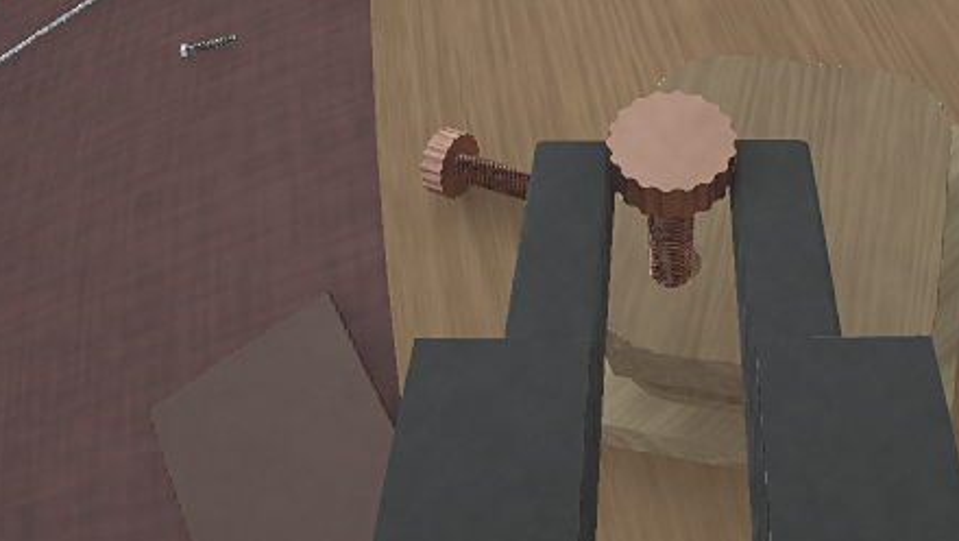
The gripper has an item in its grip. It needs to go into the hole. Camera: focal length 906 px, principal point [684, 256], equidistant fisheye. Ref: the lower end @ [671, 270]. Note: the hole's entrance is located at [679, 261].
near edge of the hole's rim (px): [683, 279]
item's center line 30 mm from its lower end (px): [671, 169]
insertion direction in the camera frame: [0.11, 0.51, 0.85]
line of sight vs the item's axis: 31 degrees
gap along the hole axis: 18.8 mm
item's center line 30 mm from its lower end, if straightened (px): [646, 173]
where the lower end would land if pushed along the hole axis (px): [683, 317]

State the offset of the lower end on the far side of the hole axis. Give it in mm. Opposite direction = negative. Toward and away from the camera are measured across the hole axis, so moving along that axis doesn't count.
-12.8

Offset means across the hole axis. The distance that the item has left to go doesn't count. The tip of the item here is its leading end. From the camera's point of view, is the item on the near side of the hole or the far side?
The near side.

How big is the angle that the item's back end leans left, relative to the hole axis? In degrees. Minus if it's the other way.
-7
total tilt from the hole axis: 7 degrees
